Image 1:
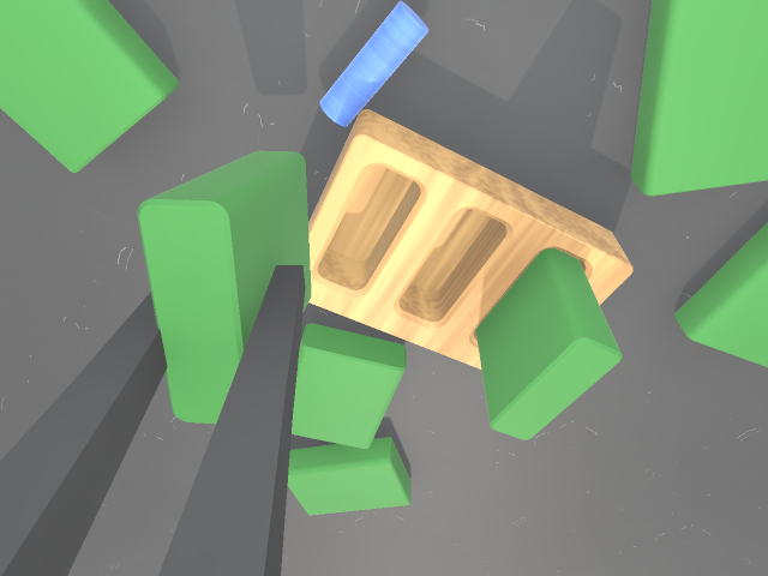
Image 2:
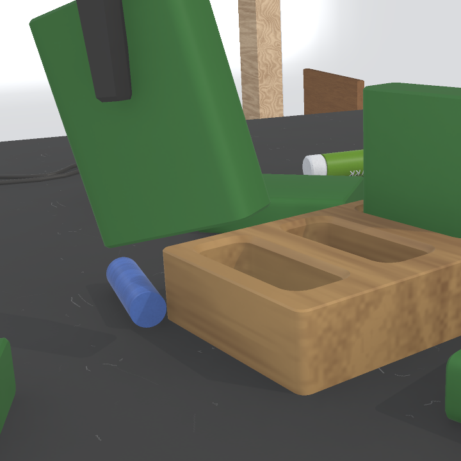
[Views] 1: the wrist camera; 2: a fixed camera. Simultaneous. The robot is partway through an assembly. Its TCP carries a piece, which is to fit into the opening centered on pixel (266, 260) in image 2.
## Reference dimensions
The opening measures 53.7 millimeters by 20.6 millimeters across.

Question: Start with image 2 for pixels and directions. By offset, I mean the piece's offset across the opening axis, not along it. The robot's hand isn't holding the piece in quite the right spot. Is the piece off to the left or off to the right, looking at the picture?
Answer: It's off to the left.
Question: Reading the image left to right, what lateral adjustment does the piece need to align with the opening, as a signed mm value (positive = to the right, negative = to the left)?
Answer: +23 mm
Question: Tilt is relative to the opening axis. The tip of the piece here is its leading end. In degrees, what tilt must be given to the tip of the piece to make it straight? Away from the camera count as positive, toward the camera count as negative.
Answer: +6°
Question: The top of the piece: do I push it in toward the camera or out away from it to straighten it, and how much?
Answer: In toward the camera, 6 degrees
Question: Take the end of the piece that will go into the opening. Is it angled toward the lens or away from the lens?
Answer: Toward the lens
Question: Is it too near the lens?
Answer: Yes
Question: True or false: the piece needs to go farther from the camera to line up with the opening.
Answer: True
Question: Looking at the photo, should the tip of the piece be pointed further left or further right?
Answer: It should be pointed further left.
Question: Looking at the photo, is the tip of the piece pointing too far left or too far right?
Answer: It's pointing too far right.
